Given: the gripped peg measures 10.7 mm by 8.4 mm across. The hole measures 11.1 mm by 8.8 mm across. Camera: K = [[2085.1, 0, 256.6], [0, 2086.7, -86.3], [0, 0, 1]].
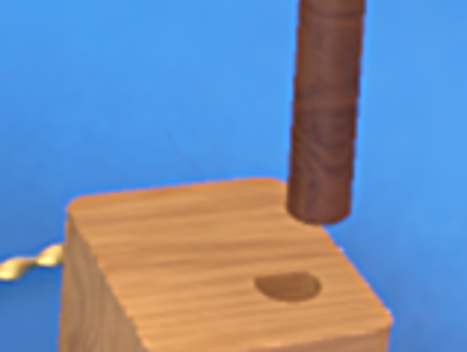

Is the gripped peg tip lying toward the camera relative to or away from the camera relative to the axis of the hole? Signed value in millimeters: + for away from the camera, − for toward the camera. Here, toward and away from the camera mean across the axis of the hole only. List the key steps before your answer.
Tip at (318, 212), hole at (287, 284)
Gap along the axis ≈ 12.9 mm
Pushed straight in, it lands at (310, 281)
Its miss has a component of 5.2 px away from the camera
Scale that way ≈ 3.2 px/mm
Offset = 5.2 / 3.2 = 1.6 mm
Final answer: 1.6
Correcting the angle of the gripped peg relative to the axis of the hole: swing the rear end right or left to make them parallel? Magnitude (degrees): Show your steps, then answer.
Tip at (318, 212)
30 mm back along its center line: (329, 41)
If it were straight, that would be at (337, 44)
The difference has a component of 8.4 px left
At about 6.4 px/mm, that's 8.4 / 6.4 = 1.3 mm
Its rear end leans asin(1.3 / 30) = 2° that way, so its tip points right
Final answer: Right, 2 degrees
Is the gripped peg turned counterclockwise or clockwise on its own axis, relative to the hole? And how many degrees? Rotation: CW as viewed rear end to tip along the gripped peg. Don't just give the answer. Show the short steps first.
Across its tip, its midline runs from (291, 216) to (344, 208)
Matched to the hole, that would run from (291, 216) to (344, 208)
So it's rolled about 0°
Final answer: 0 degrees
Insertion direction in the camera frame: [-0.09, 0.93, 0.36]
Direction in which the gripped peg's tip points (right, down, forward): [-0.05, 0.94, 0.33]
